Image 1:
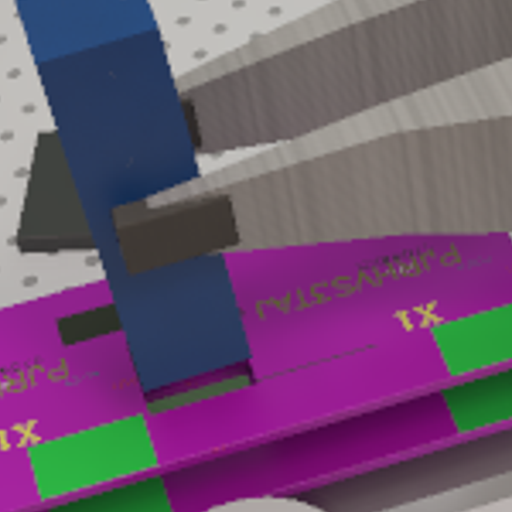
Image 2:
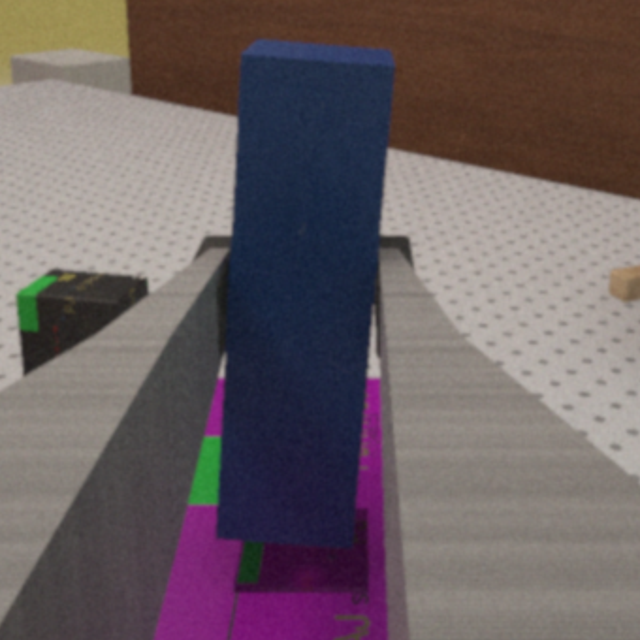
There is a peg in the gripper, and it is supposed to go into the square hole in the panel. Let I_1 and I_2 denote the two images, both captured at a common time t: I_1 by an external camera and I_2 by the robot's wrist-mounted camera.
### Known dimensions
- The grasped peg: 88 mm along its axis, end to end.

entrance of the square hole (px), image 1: (191, 361)
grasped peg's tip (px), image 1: (186, 339)
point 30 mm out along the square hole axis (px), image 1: (166, 267)
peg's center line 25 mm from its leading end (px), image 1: (159, 255)
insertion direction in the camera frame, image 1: [0.08, 0.65, 0.76]
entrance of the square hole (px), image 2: (304, 547)
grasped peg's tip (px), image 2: (289, 503)
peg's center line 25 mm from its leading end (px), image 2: (297, 385)
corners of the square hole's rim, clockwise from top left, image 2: (248, 508), (368, 508), (368, 593), (231, 593)
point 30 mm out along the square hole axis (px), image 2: (302, 410)
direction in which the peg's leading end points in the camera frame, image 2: [-0.08, 0.97, 0.21]
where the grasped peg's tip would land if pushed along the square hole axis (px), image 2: (290, 547)
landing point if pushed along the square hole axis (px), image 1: (194, 370)

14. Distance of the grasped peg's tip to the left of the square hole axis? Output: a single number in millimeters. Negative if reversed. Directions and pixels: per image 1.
-0.2

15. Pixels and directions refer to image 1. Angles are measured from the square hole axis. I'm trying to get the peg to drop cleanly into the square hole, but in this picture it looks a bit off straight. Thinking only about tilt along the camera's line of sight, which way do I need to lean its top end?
Toward the camera

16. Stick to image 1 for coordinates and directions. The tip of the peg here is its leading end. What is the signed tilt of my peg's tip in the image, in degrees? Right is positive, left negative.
1.7°

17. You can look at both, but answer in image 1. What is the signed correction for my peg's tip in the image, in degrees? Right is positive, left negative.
-1.7°

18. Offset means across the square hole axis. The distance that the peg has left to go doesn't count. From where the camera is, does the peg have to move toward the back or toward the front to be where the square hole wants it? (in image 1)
back

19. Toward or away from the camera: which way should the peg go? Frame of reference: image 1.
Away from the camera

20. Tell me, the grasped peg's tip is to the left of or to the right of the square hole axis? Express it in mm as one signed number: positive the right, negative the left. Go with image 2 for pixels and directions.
-2.8
